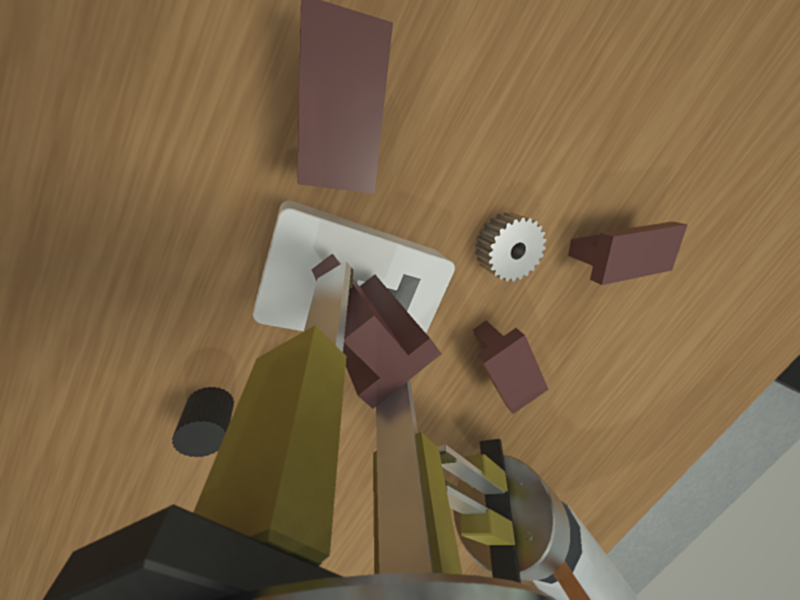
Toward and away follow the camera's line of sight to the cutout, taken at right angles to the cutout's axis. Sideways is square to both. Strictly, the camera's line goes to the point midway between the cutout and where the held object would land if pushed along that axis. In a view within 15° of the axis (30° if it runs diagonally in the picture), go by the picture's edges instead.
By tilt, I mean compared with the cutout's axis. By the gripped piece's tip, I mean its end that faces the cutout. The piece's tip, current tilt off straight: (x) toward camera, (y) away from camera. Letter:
x
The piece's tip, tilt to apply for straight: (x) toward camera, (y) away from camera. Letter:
y
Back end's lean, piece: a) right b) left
a
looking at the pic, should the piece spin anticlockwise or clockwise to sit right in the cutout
anticlockwise
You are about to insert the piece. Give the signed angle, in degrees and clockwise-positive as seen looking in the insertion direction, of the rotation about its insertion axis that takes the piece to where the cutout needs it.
-35.3°
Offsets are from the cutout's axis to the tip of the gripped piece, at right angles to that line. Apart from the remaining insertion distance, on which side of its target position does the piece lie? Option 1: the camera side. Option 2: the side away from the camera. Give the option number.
1
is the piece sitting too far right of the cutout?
no
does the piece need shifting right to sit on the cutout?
yes
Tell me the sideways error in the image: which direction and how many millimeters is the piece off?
Left, 17 mm
